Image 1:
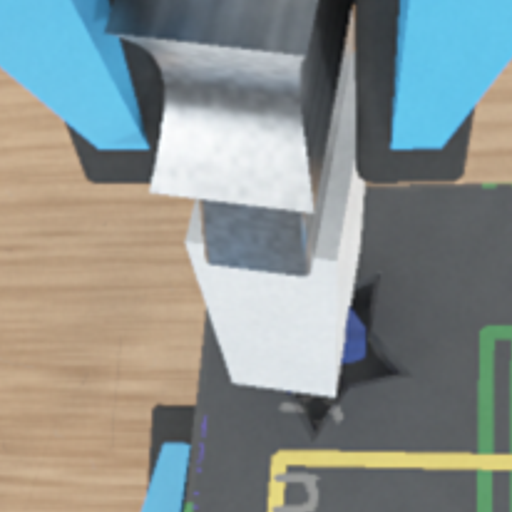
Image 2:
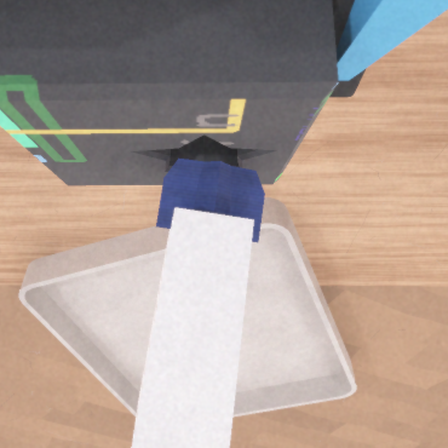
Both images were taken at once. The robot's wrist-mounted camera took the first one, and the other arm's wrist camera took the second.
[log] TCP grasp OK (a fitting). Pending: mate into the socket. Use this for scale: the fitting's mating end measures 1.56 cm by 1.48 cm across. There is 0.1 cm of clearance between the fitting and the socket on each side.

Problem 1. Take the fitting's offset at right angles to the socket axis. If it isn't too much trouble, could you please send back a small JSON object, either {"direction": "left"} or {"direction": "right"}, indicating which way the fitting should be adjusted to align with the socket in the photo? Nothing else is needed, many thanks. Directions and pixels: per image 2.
{"direction": "left"}
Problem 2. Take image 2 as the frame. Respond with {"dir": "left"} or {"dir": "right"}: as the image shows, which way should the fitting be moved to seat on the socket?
{"dir": "left"}
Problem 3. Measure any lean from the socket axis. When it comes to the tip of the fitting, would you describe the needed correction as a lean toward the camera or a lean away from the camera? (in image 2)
Away
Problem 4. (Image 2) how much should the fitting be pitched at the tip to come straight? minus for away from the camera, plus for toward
-7°
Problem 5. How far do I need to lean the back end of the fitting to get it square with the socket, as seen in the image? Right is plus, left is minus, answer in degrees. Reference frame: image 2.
9°
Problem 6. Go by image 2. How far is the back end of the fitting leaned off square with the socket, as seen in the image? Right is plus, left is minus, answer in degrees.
-9°
